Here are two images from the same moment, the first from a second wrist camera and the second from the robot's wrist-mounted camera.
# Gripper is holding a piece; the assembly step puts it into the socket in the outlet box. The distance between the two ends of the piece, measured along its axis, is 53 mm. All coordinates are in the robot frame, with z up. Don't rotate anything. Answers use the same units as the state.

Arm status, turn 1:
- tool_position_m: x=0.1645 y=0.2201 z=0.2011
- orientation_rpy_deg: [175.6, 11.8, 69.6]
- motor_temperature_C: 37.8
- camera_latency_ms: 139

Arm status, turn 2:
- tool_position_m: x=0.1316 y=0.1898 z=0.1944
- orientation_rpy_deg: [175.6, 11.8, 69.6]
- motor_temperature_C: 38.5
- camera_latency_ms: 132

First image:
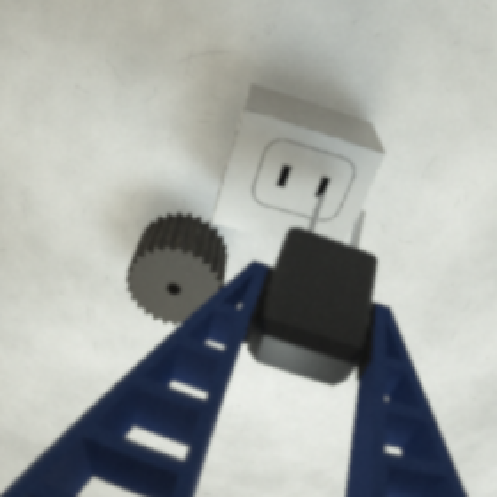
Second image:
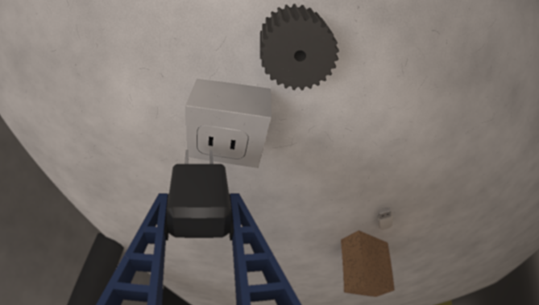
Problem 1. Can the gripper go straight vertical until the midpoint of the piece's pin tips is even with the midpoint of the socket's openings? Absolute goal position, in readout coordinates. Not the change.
x=0.1316 y=0.1898 z=0.1830
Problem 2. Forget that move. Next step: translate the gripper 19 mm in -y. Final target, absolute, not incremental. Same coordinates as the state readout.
x=0.1316 y=0.1708 z=0.1944
